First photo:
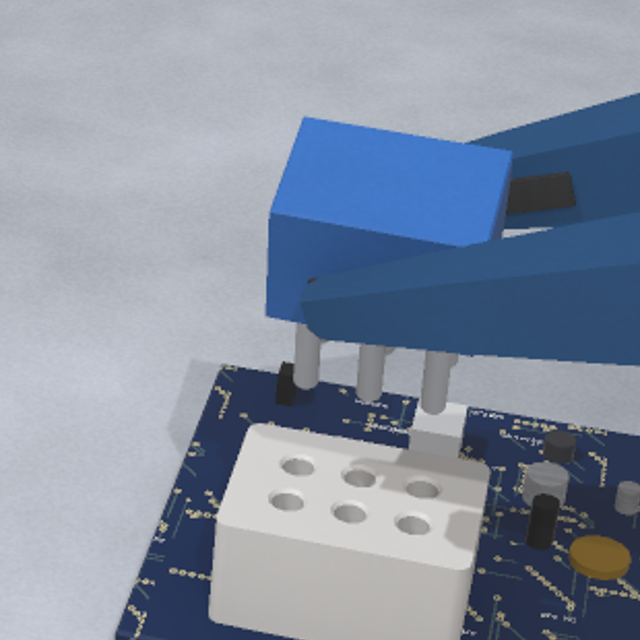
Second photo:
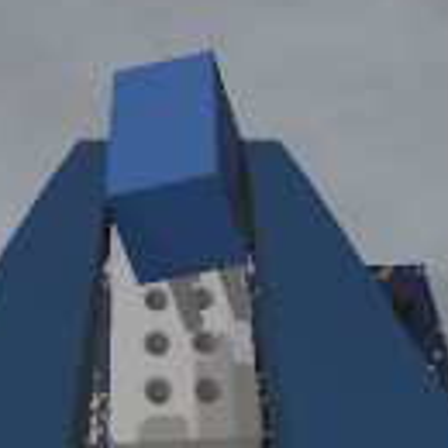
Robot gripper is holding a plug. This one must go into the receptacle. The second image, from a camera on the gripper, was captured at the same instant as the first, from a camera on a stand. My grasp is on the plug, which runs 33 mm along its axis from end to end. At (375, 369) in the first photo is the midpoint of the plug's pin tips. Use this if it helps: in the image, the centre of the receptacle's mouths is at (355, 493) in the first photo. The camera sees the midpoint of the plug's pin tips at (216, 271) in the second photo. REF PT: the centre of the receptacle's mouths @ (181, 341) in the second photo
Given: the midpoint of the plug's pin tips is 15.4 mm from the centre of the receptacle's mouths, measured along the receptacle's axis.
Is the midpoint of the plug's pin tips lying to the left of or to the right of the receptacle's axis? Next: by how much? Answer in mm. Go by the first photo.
right, 0.6 mm

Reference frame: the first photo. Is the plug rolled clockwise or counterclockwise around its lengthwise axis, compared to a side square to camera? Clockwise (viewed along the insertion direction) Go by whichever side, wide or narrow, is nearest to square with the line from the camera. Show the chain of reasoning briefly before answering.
Across its tip, its midline runs from (304, 355) to (447, 383)
Square to the camera, that would run from (303, 362) to (449, 375)
So it's rolled about 8° clockwise
So: clockwise

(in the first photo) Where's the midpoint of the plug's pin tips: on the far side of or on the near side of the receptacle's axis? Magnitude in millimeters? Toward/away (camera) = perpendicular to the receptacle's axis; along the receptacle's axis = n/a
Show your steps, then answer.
The first photo: tip at (375, 369), receptacle at (355, 493)
The second photo: tip at (216, 271), receptacle at (181, 341)
Let g be the gap along the axis, d the offset away from the first photo's camera, and s the offset to the right in the first photo
s ≈ 0.6 mm
In the first photo it looks 15.9 mm out along the axis: 0.81 g + 0.58 d = 15.9
In the second photo it looks 5.7 mm across the axis (right is positive): 0.99 d + 0.13 s = 5.7
Solving: g = 15.6 mm, d = 5.7 mm
So: far side, 5.7 mm

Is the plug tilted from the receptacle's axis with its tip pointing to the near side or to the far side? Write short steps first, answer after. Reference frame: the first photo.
If it were straight, the plug would be seen about 58° from end-on
It's seen about 42° from end-on
Its top leans 58 - 42 = 16° to the near side, so its tip points to the far side
So: far side

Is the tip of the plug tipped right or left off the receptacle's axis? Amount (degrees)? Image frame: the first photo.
right, 1°

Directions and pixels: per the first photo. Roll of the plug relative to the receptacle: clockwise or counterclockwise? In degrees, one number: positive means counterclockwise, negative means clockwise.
-2

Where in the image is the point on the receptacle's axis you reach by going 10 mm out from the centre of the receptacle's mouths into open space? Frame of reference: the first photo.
(363, 429)

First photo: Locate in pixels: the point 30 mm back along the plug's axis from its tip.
(391, 198)

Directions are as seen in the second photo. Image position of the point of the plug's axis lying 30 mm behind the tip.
(166, 132)

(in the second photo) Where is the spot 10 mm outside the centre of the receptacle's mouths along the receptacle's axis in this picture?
(181, 296)

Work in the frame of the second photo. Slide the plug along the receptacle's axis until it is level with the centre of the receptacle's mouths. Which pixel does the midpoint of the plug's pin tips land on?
(215, 340)

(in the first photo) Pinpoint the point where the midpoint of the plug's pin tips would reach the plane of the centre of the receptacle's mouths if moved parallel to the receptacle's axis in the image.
(363, 468)

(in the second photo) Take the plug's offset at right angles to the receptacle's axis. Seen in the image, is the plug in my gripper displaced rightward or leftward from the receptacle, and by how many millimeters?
Rightward, 5.7 mm

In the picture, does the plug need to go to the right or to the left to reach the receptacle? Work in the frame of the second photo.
It needs to go to the left.
